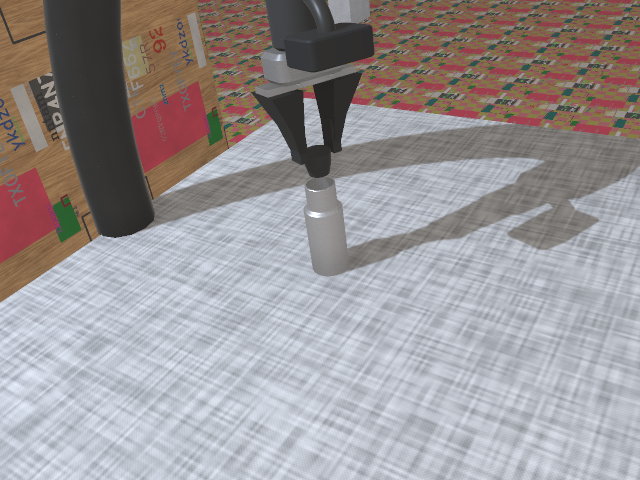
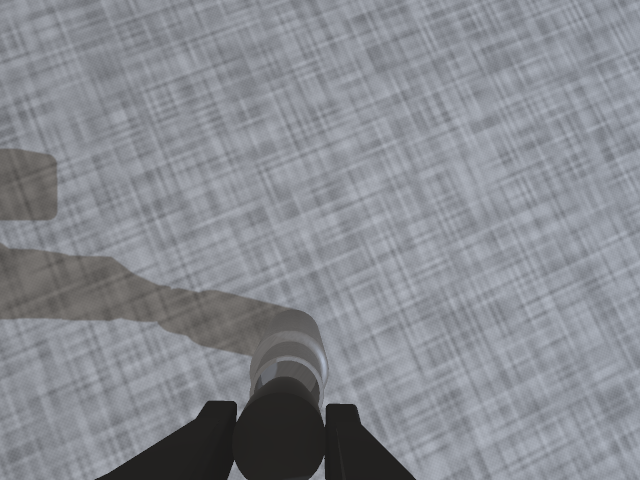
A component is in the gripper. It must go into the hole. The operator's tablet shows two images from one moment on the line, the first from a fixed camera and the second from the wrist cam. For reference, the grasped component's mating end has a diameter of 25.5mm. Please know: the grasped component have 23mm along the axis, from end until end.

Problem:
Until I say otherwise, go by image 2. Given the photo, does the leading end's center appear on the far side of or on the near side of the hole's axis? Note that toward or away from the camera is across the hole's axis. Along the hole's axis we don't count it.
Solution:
Near side
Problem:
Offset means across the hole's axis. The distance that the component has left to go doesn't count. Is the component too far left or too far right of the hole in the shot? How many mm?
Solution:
Left, 0.7 mm
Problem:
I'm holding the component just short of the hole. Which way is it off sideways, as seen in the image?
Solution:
Left.
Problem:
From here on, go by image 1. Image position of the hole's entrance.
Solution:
[319, 183]
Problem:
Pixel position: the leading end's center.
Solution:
[319, 172]
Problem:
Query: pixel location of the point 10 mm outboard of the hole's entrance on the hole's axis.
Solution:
[318, 174]
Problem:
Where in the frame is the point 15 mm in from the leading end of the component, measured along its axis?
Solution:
[317, 158]
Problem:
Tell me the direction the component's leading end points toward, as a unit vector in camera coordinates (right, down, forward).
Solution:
[0.12, 0.82, 0.55]
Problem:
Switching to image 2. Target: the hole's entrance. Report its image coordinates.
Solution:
[287, 394]
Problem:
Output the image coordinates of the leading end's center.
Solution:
[283, 405]
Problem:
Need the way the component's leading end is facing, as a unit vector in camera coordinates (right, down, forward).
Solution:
[-0.05, 0.09, 0.99]
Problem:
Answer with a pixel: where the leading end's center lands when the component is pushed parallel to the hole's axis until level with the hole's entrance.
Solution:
[285, 392]
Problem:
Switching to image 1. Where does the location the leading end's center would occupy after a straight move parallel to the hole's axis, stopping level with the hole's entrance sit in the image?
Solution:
[320, 183]
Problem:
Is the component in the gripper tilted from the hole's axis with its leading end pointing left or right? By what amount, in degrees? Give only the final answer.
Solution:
0°
